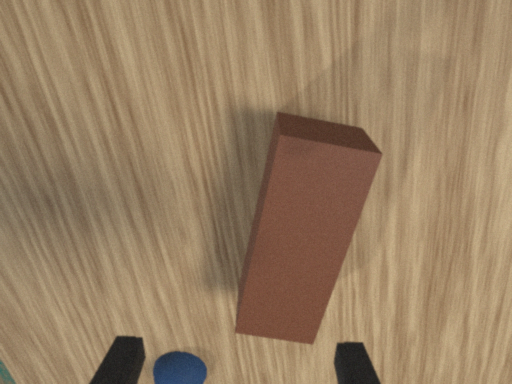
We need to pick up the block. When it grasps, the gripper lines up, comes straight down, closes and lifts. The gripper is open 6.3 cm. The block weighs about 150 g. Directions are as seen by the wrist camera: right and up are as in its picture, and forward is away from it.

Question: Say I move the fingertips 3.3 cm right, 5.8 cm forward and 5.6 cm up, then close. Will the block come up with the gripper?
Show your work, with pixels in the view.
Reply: Open fingertips: (248, 181) and (378, 185)
Their height above the table: 1.3 cm
Way in: clear.
The fingers overlap it by 2.2 cm from their tips.
Width at the pads: 4.3 cm
Once gripped, the pads press on it about 10° from head-on.
Weight: about 150 g
Center of mass: (296, 234), 2.7 cm horizontally from the middle of where it's gripped
The pads can hold that.
Answer: Yes

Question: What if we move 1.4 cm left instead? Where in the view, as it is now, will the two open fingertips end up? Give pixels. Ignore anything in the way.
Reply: (103, 346) and (293, 351)

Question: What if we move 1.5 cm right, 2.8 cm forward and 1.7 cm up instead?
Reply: (202, 277) and (358, 281)

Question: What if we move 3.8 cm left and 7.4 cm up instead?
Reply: (30, 122) and (221, 126)
